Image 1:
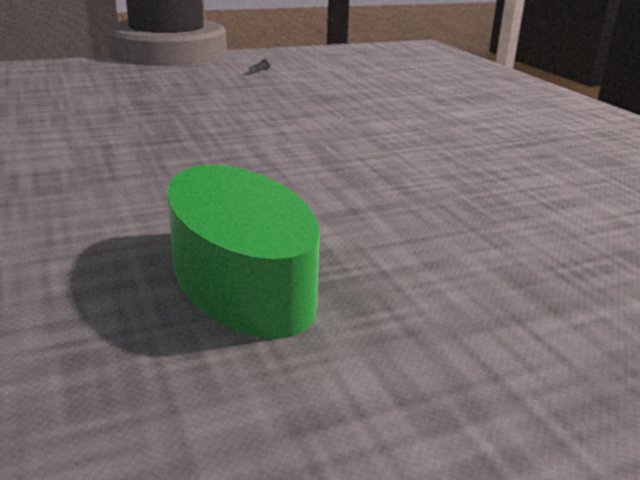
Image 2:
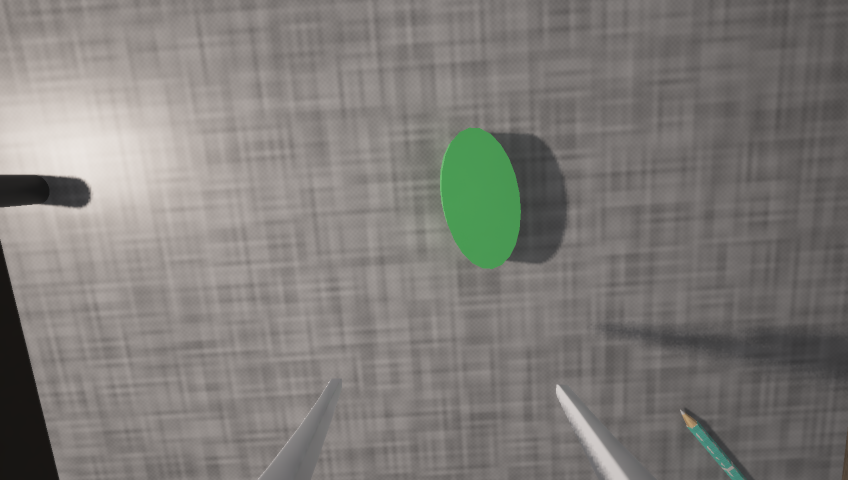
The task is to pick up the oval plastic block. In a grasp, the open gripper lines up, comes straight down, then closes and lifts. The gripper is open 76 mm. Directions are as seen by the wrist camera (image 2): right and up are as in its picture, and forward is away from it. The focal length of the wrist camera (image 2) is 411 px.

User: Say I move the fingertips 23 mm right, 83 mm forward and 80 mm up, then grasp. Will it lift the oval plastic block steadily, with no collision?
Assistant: Yes.

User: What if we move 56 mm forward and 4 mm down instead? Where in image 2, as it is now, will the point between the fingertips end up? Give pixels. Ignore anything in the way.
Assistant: (442, 354)

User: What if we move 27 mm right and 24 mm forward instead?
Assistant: (511, 365)
